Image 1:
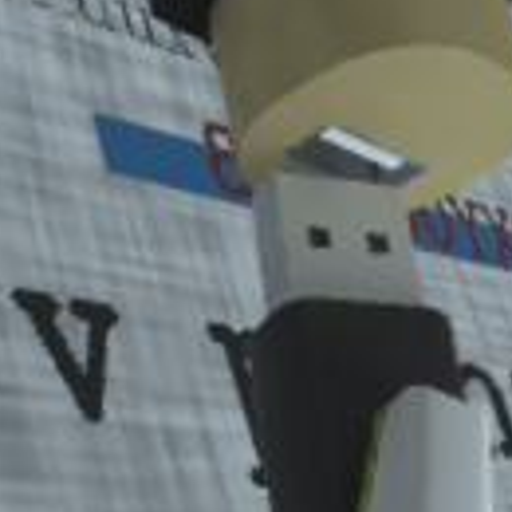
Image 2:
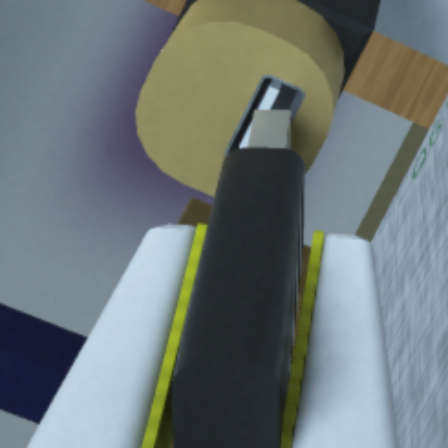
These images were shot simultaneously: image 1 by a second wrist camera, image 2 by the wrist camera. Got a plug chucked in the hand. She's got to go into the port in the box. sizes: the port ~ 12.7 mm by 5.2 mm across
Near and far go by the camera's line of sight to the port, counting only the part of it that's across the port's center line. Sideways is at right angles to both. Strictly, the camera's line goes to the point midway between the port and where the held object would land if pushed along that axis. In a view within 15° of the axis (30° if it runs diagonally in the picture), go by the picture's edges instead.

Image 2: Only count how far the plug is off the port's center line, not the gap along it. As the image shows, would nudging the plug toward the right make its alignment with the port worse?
Yes

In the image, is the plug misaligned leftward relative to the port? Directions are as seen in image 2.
No

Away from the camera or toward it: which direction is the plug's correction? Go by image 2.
Toward the camera.

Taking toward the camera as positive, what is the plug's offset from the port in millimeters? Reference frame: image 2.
-2.0 mm

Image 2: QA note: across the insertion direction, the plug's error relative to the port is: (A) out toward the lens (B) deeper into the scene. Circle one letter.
B

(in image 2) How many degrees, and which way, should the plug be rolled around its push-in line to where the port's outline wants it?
23° clockwise.

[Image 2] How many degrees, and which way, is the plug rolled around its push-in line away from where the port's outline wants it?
23° counterclockwise.

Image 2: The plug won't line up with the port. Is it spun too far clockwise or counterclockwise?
It's spun 23° too far counterclockwise.

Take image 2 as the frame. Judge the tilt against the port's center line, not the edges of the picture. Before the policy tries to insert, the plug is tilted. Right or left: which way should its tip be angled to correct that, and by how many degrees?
Right, 5 degrees
